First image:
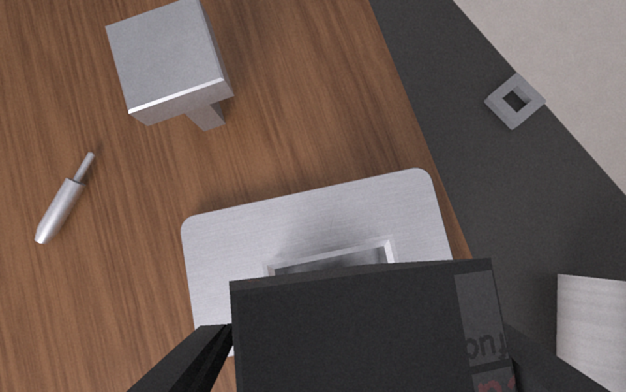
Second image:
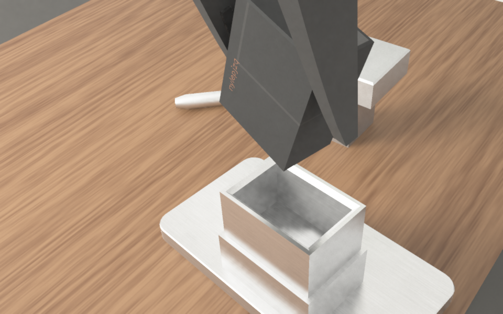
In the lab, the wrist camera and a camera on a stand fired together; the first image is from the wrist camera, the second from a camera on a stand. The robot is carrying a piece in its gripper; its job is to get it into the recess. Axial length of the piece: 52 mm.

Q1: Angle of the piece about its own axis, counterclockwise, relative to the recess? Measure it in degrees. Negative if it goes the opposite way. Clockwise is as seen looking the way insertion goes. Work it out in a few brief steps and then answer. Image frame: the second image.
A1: Across its leading end, its midline runs from x=243, y=92 to x=305, y=157
Matched to the recess, that would run from x=240, y=94 to x=308, y=155
So it's rolled about 5° clockwise
=> -5

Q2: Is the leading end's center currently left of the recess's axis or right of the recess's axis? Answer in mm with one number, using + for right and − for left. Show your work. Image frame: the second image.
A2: Leading end at x=273, y=123, recess at x=291, y=198
Gap along the axis ≈ 33.9 mm
Pushed straight in, it lands at x=275, y=187
Its miss has a component of 15.6 px left
Scale that way ≈ 2.43 px/mm
Offset = 15.6 / 2.43 = 6.4 mm
=> -6.4

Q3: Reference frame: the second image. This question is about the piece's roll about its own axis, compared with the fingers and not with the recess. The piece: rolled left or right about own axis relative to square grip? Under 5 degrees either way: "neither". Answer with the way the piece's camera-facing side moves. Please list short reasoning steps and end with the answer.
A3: Across its leading end, its midline runs from x=243, y=92 to x=305, y=157
Square in the fingers, that would run from x=245, y=91 to x=303, y=158
So it's rolled about 3° right
=> neither

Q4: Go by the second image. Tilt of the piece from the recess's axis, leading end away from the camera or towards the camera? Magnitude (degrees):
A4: away, 12 degrees

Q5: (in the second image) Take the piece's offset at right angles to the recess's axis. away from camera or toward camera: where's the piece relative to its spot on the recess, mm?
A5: away from camera, 6.3 mm

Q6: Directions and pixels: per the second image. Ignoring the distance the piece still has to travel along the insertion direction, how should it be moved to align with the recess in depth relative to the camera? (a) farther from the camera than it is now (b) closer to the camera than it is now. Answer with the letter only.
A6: b

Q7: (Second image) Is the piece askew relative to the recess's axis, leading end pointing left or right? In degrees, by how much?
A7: left, 12 degrees
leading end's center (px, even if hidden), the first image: x=304, y=316
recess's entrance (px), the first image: x=336, y=294
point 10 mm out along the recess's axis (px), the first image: x=336, y=298
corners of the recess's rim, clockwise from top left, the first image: x=273, y=269, x=384, y=245, x=402, y=321, x=287, y=345
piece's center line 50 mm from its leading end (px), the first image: x=380, y=360
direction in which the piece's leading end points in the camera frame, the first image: [-0.23, 0.20, 0.95]
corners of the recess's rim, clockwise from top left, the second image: x=232, y=191, x=276, y=159, x=352, y=206, x=308, y=244
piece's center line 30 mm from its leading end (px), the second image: x=290, y=67
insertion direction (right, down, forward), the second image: [0.05, 0.75, 0.66]
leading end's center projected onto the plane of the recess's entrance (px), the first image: x=312, y=299
